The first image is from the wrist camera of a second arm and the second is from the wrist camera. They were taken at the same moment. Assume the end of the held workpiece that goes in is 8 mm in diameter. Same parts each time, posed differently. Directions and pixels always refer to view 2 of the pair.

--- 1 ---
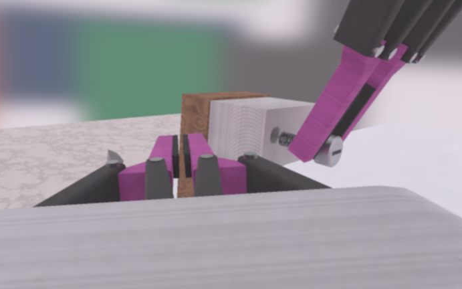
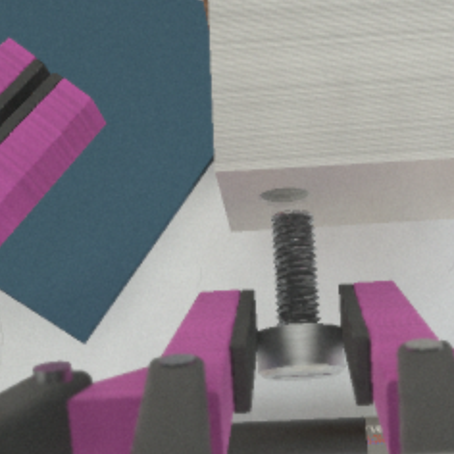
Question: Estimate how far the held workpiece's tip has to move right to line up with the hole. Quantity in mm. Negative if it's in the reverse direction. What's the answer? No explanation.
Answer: -1.1

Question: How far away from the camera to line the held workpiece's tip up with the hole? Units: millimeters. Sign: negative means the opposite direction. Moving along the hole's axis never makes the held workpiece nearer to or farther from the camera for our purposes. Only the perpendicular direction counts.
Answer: -0.7

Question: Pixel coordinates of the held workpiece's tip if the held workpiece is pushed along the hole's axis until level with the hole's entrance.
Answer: (291,198)

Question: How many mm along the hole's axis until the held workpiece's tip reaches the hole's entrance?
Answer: 3.3 mm

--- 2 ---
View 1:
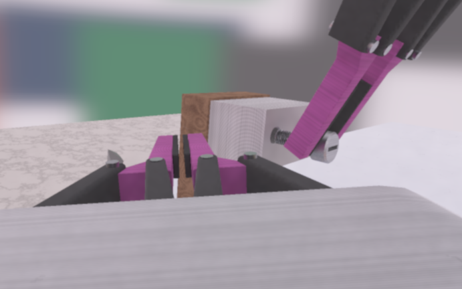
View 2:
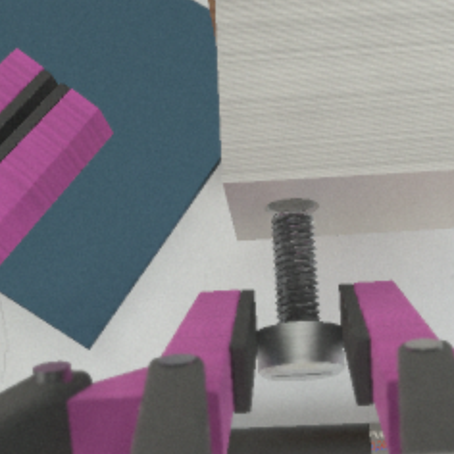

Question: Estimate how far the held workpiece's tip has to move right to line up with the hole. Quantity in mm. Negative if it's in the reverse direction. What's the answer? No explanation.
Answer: 0.0

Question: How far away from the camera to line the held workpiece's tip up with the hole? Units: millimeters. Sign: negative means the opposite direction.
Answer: 0.0

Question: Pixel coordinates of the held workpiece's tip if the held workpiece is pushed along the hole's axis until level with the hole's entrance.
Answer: (291,207)

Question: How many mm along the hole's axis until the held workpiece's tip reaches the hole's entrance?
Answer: 1.7 mm

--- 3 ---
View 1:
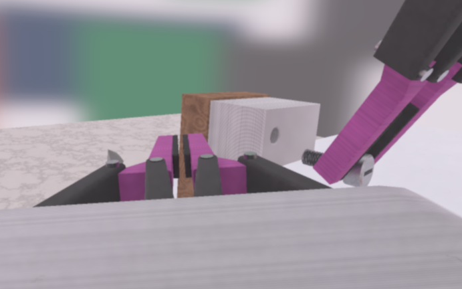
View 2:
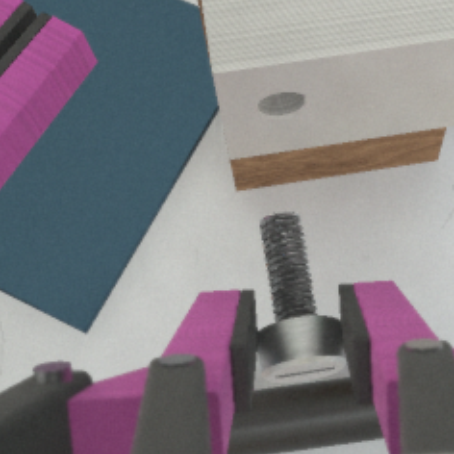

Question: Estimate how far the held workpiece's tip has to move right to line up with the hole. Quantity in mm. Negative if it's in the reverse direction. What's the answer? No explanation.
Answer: 3.8

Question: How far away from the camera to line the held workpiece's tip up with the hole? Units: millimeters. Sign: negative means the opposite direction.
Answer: -6.0

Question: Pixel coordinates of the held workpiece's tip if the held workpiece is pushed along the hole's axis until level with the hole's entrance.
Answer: (264,125)

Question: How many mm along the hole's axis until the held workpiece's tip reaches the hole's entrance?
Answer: 19.5 mm
